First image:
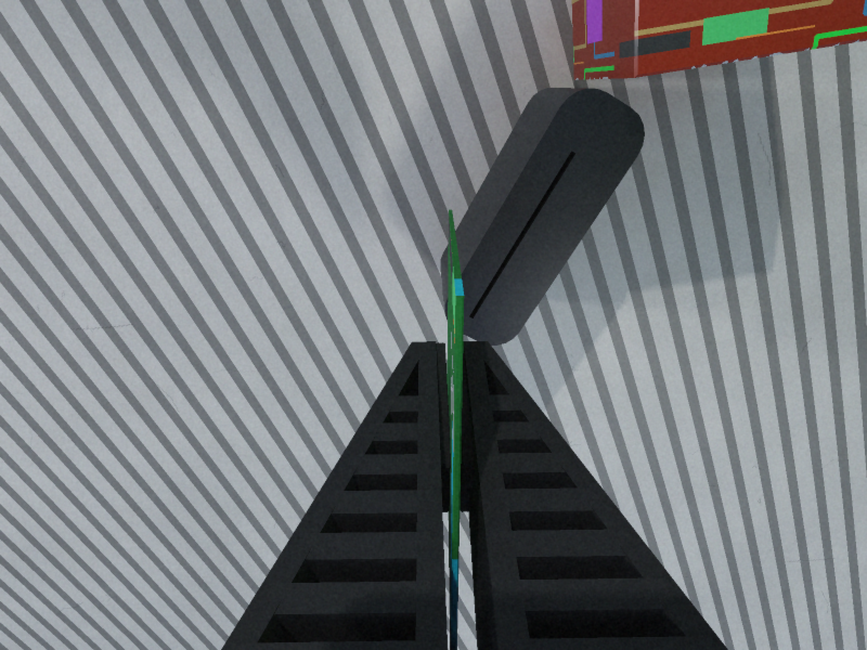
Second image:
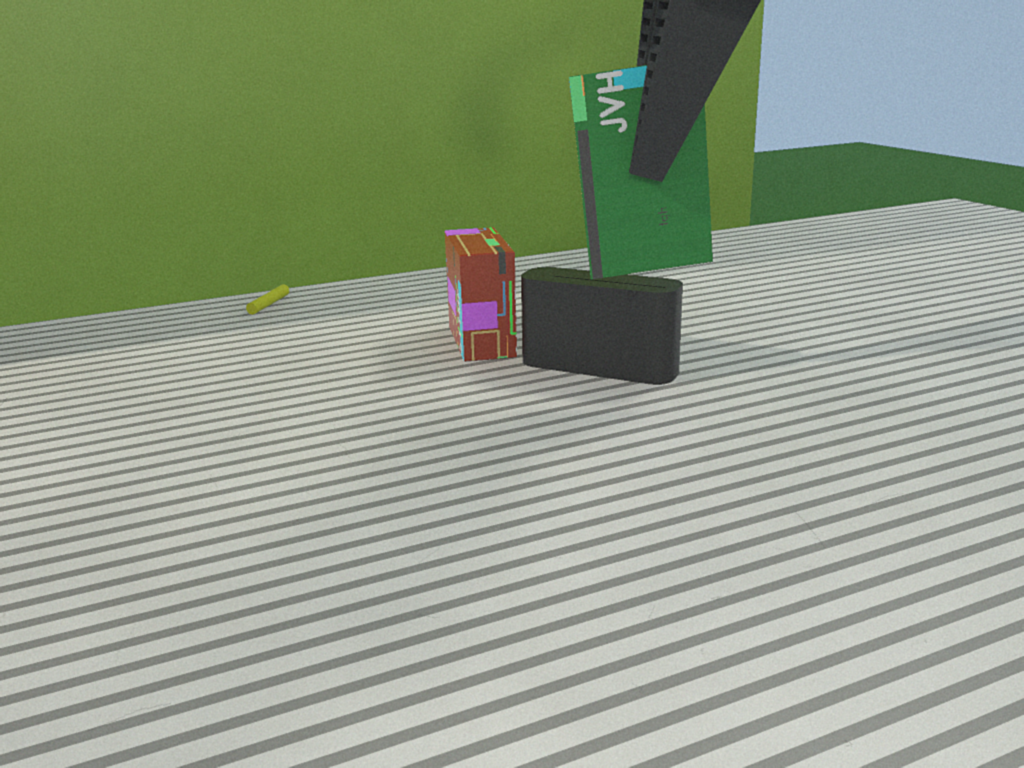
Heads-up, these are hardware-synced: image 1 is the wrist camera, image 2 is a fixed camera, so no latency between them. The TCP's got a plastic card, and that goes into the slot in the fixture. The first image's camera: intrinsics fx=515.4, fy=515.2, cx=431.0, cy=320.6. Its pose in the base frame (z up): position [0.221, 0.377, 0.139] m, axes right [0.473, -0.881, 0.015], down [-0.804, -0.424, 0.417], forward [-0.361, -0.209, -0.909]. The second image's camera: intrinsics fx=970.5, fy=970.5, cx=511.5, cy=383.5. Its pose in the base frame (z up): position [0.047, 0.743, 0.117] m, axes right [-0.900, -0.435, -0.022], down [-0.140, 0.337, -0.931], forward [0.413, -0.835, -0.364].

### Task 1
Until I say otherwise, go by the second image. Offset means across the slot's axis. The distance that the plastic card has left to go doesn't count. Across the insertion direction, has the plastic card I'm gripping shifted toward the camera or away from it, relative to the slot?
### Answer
It has shifted toward the camera.
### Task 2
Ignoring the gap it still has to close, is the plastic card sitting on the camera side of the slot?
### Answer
Yes
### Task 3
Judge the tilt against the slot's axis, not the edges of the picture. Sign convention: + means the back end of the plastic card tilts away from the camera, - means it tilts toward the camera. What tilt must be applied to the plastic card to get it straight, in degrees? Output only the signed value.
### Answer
+3
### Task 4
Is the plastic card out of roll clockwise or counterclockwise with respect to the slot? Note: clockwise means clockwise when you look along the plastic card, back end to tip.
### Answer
counterclockwise
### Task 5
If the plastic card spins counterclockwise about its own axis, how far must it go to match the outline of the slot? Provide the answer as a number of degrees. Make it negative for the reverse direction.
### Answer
-28
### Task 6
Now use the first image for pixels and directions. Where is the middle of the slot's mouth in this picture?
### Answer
(518, 240)
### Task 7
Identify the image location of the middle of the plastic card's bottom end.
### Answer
(449, 307)
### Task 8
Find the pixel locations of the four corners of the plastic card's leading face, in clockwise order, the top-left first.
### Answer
(448, 215), (452, 215), (450, 391), (447, 391)
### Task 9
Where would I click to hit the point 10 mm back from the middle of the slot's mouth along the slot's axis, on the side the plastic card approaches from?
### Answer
(525, 250)
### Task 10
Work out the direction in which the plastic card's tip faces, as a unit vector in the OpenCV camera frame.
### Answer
[0.02, -0.31, 0.95]
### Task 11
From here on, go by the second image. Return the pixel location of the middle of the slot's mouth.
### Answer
(607, 281)
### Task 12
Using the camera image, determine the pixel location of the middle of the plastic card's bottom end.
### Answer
(651, 270)
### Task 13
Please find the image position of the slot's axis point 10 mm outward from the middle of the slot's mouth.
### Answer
(608, 260)
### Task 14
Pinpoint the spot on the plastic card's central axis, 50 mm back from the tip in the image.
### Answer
(642, 156)
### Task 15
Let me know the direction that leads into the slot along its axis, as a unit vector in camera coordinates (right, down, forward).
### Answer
[0.02, 0.93, 0.36]
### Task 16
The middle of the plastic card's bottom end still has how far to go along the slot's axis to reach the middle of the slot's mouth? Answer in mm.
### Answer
10 mm
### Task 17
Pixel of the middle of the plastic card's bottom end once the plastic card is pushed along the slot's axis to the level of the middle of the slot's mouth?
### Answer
(651, 292)
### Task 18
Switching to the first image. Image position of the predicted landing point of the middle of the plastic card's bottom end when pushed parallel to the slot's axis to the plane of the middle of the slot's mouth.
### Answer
(447, 294)
